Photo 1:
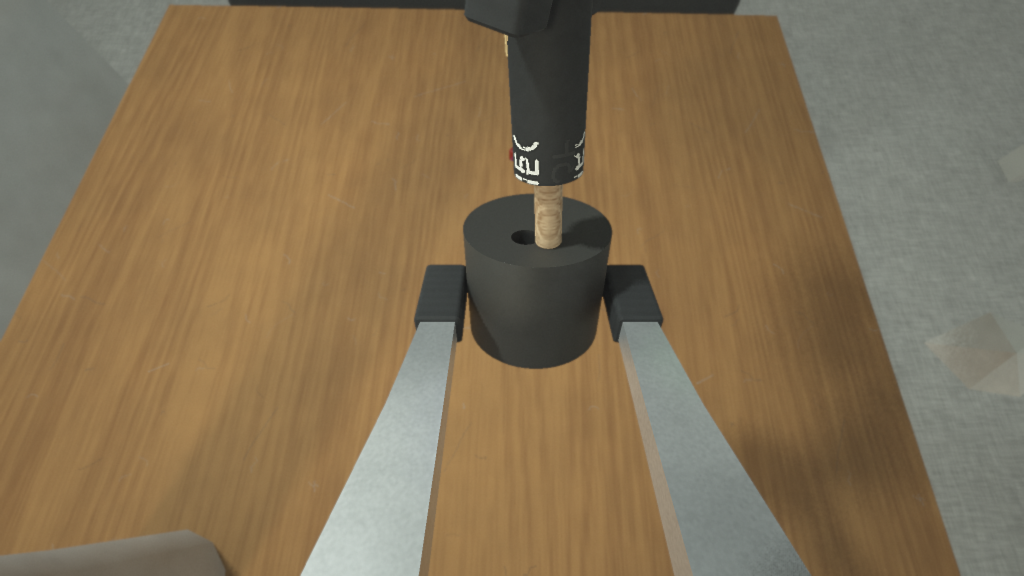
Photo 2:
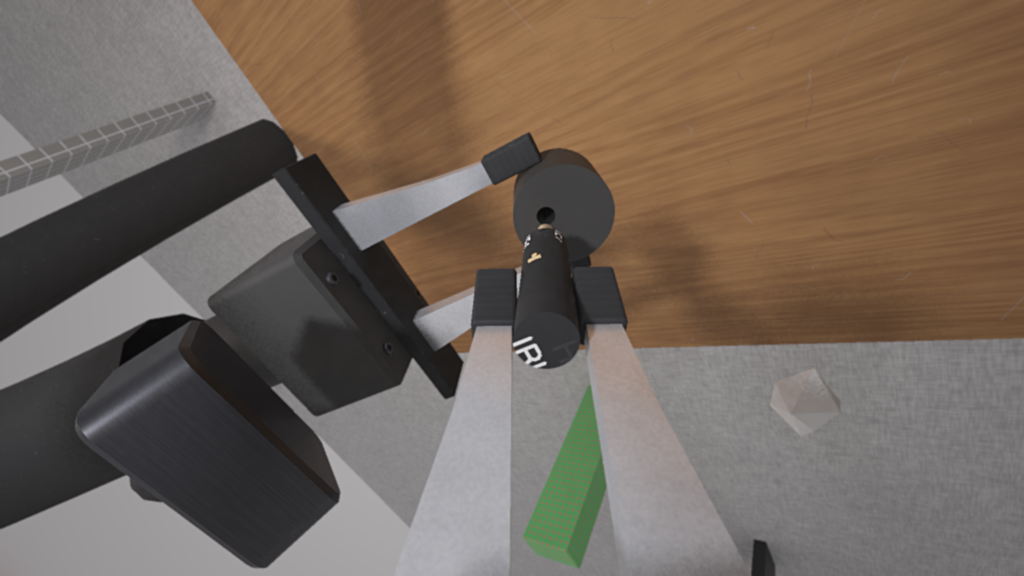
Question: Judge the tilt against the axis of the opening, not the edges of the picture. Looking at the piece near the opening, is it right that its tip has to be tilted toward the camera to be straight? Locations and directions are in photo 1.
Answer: Yes
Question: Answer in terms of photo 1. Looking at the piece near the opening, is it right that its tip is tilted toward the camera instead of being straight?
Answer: No
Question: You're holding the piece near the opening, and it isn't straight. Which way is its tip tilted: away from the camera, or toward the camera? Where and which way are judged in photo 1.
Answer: away
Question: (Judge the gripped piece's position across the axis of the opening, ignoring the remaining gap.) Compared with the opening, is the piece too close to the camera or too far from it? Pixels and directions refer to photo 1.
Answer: Too close
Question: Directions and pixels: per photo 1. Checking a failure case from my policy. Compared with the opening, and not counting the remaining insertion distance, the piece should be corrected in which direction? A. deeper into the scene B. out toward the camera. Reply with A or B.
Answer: A
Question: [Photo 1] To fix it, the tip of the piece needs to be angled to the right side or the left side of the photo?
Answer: It needs to be angled to the left side.
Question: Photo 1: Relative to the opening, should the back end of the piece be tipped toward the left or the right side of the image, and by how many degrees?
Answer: Toward the right side, 3 degrees
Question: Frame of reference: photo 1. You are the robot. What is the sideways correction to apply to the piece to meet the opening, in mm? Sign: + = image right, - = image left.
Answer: -5.0 mm
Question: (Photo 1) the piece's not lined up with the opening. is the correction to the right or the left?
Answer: to the left
